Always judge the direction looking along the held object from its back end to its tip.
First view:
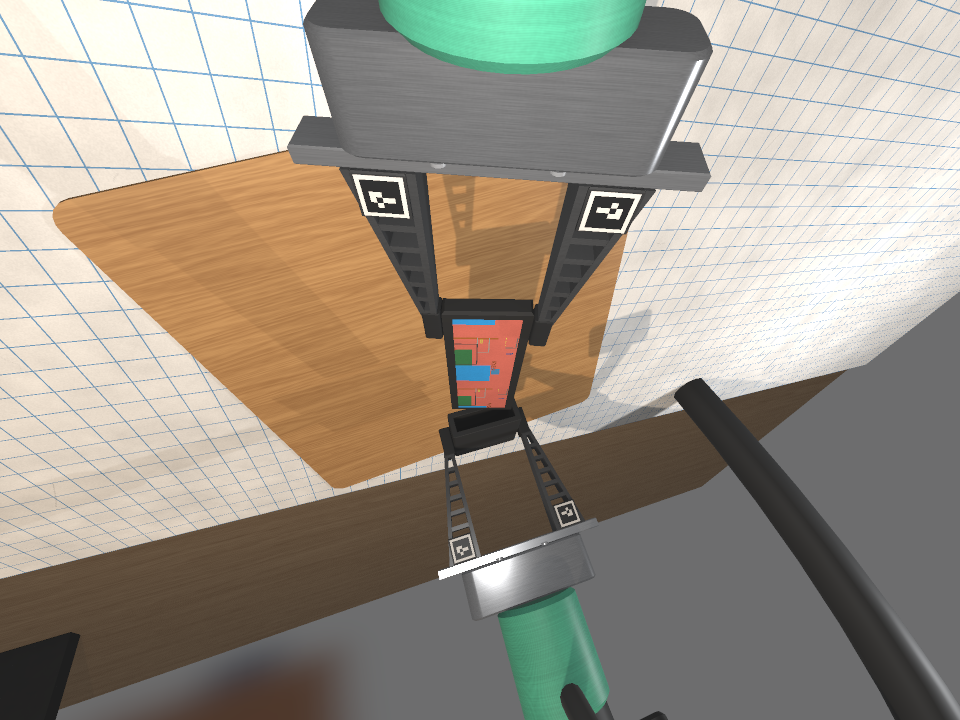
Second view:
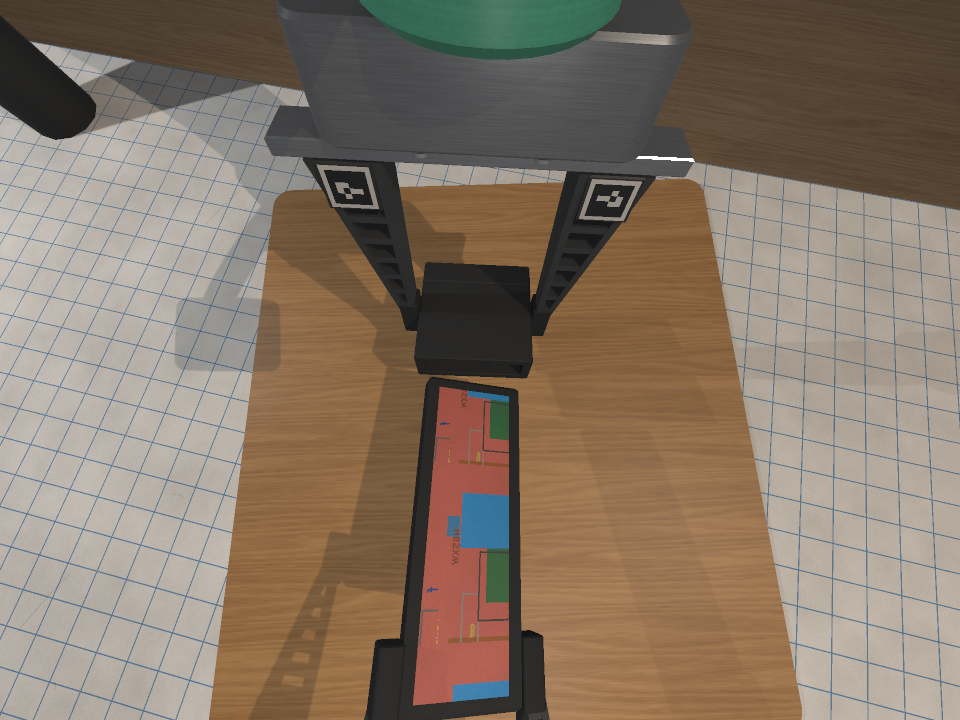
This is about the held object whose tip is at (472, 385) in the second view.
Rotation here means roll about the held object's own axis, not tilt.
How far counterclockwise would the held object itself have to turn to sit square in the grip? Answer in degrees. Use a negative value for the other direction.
-4
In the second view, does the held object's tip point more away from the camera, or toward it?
Away
